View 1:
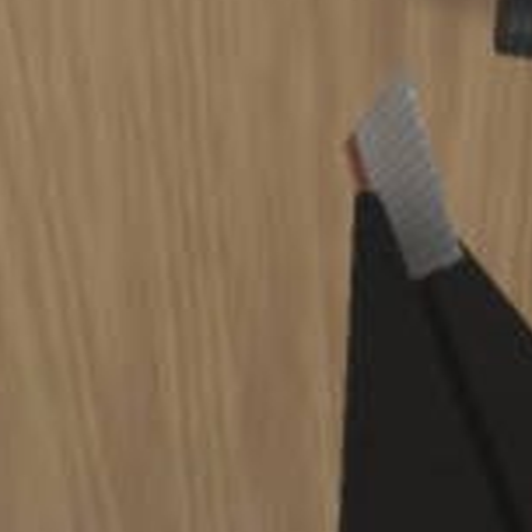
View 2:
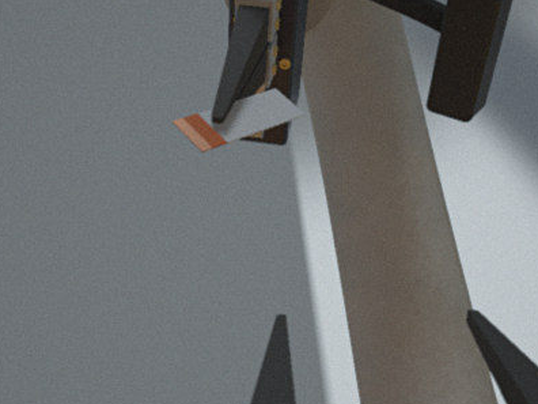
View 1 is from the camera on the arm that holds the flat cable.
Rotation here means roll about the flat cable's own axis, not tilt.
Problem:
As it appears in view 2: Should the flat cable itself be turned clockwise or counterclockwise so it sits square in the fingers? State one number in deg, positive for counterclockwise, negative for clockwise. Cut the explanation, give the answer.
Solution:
12
